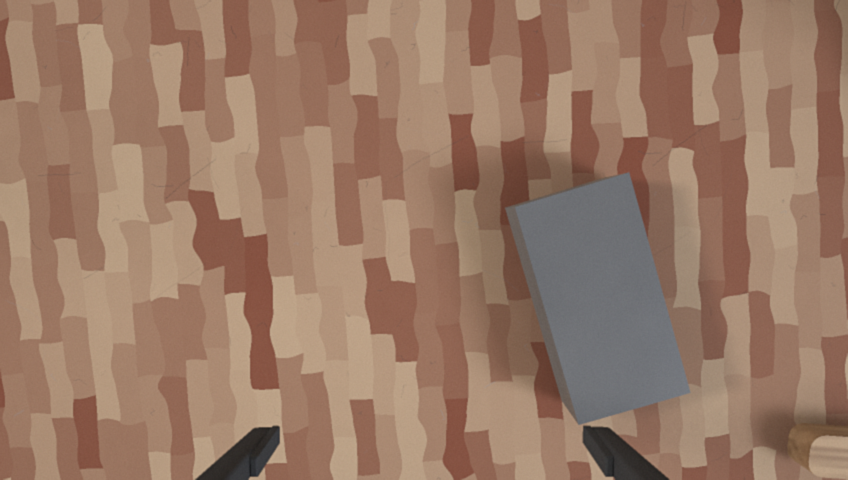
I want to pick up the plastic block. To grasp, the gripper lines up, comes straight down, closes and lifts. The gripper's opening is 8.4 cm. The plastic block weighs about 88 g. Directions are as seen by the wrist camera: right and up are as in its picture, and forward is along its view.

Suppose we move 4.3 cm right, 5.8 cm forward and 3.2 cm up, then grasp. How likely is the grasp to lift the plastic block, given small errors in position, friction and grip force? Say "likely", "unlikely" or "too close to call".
unlikely

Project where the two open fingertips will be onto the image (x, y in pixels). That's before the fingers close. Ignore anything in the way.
(430, 295) and (641, 294)

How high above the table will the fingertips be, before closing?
1.8 cm
